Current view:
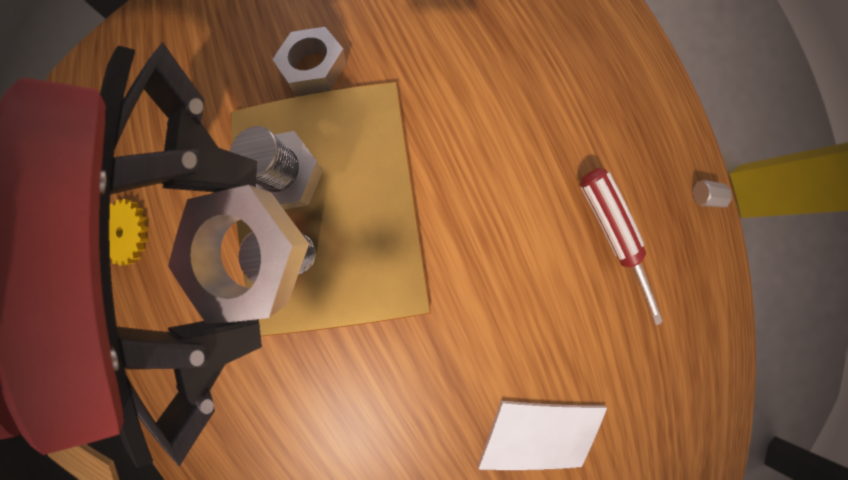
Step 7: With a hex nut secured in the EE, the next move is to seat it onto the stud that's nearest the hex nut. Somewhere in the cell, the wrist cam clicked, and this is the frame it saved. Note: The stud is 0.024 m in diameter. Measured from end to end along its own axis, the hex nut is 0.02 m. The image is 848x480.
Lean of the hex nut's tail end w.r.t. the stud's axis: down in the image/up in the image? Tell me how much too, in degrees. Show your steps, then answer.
Leading end at (250, 253)
20 mm back along its center line: (224, 256)
If it were straight, that would be at (225, 254)
The difference has a component of 1.9 px down in the image
At about 3.43 px/mm, that's 1.9 / 3.43 = 0.6 mm
Its tail end leans asin(0.6 / 20) = 2° that way, so its leading end points up in the image
So: down, 2°

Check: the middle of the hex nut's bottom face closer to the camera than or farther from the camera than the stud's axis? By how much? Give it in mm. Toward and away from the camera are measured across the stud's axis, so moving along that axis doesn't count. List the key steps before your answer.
Leading end at (250, 253), stud at (262, 257)
Gap along the axis ≈ 20.8 mm
Pushed straight on, it lands at (269, 251)
Its miss has a component of 8.3 px closer to the camera
Scale that way ≈ 2.21 px/mm
Offset = 8.3 / 2.21 = 3.8 mm
So: closer, 3.8 mm

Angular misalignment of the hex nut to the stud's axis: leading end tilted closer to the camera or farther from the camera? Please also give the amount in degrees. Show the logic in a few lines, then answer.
If it were straight, the hex nut would be seen about 23° from end-on
It's seen about 24° from end-on
Its tail end leans 24 - 23 = 1° farther from the camera, so its leading end points closer to the camera
So: closer, 1°
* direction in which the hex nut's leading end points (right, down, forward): [-0.11, -0.02, 0.99]
